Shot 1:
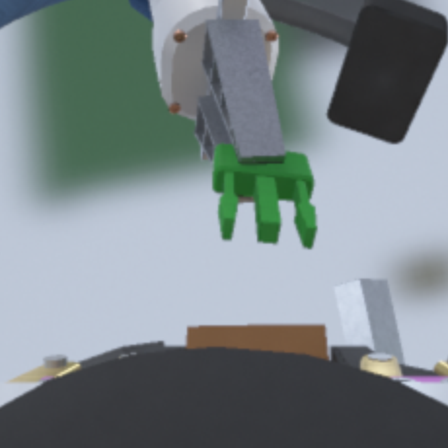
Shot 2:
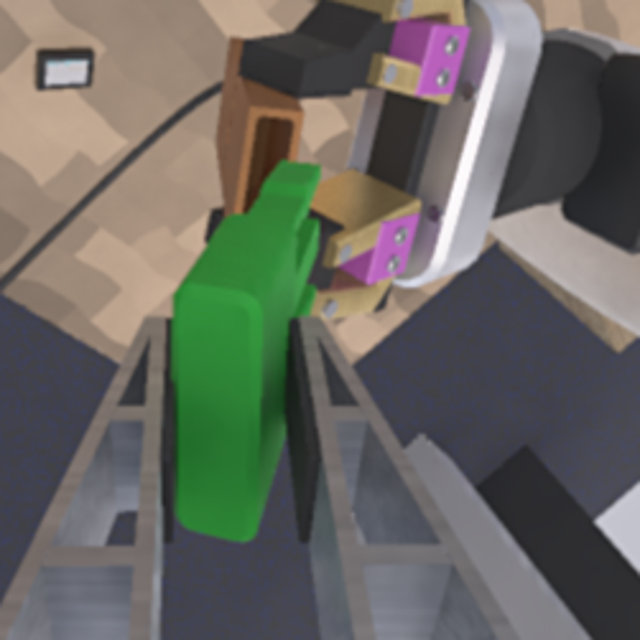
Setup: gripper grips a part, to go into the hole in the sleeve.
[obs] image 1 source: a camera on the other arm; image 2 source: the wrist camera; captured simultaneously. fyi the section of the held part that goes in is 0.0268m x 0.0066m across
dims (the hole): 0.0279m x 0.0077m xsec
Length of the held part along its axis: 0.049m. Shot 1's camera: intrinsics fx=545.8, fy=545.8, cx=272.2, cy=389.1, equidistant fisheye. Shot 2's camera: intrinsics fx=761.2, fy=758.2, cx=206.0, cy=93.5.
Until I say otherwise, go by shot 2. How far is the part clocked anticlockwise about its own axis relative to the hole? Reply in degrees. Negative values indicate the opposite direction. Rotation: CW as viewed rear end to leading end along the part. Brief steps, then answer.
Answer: Across its leading end, its midline runs from [278, 228] to [318, 233]
Matched to the hole, that would run from [278, 226] to [318, 236]
So it's rolled about 7° anticlockwise
So: 7
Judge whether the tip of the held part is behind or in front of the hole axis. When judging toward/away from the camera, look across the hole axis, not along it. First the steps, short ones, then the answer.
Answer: Shot 2: leading end at [298, 231], hole at [265, 181]
Shot 1: leading end at [269, 233], hole at [255, 336]
Let g be the gap along the axis, d the offset away from shot 2's camera, and s the offset to the right in shot 2
s ≈ 3.1 mm
In shot 2 it looks 9.2 mm out along the axis: 0.42 g + 0.91 d - 0.02 s = 9.2
In shot 1 it looks 26.5 mm out along the axis: 0.88 g + 0.22 d + 0.43 s = 26.5
Solving: g = 29.5 mm, d = -3.4 mm
So: In front
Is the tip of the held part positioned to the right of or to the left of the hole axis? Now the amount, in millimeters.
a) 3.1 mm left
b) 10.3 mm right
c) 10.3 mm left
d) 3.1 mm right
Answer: d
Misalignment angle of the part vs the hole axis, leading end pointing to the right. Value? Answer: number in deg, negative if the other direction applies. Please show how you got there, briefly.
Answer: Leading end at [298, 231]
30 mm back along its center line: [255, 328]
If it were straight, that would be at [334, 343]
The difference has a component of 72.0 px to the left
At about 7.88 px/mm, that's 72.0 / 7.88 = 9.1 mm
Its rear end leans asin(9.1 / 30) = 18° that way, so its leading end points to the right
So: 18
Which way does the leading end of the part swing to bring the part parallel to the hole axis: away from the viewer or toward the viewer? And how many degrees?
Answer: Toward, 8°
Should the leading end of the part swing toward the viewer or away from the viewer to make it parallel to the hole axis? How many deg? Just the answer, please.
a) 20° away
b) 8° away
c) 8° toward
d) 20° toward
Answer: c
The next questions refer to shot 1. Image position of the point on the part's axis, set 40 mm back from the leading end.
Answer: [261, 170]
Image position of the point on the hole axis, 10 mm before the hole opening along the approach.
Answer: [254, 300]
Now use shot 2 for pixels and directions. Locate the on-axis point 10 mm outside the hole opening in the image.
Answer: [271, 203]
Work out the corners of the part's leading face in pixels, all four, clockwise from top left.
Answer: [280, 159], [321, 164], [315, 300], [276, 293]
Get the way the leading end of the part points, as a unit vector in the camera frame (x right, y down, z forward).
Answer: [0.29, -0.25, 0.92]
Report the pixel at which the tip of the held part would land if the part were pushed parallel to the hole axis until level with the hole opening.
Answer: [275, 161]
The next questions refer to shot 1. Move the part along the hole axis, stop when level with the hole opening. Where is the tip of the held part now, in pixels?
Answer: [275, 333]
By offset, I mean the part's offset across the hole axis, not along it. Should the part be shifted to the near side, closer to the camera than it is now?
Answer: No
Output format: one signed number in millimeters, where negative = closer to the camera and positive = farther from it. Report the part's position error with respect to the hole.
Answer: -1.0
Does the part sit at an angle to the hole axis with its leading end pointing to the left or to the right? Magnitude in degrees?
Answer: Right, 1°
